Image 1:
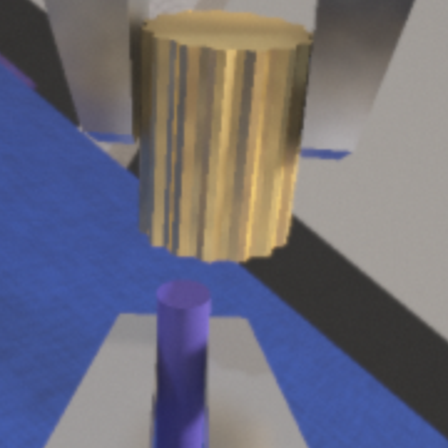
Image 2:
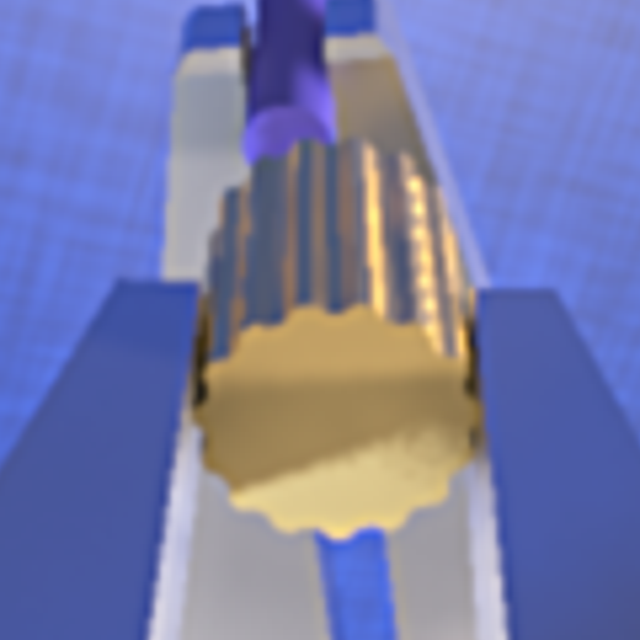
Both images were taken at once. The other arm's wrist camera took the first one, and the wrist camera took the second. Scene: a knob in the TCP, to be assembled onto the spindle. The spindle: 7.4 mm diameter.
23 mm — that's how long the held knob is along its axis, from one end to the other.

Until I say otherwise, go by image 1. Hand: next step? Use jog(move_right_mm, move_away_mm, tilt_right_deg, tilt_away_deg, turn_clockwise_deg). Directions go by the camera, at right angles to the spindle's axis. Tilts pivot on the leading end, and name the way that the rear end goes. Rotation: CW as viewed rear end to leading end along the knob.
jog(-3.4, 2.6, -1, -2, 0)
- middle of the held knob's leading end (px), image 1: (213, 226)
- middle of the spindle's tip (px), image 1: (183, 293)
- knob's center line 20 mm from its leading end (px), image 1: (226, 59)
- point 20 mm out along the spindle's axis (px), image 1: (188, 152)
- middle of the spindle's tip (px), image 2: (288, 146)
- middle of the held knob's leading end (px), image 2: (332, 246)
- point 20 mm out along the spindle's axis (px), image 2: (281, 281)
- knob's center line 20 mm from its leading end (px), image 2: (336, 398)
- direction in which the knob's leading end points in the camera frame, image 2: [-0.03, -0.56, 0.83]
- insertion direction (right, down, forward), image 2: [-0.02, -0.59, 0.81]
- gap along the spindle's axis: 11.6 mm
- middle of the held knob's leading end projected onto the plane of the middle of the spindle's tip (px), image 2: (333, 171)
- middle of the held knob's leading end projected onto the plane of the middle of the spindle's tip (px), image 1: (208, 305)
